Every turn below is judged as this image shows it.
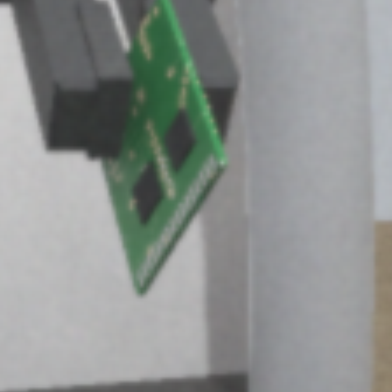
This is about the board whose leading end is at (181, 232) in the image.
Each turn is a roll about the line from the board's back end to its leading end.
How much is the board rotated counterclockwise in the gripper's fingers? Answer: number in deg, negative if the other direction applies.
-17
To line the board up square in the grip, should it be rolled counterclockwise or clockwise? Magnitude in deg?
Counterclockwise, 17°
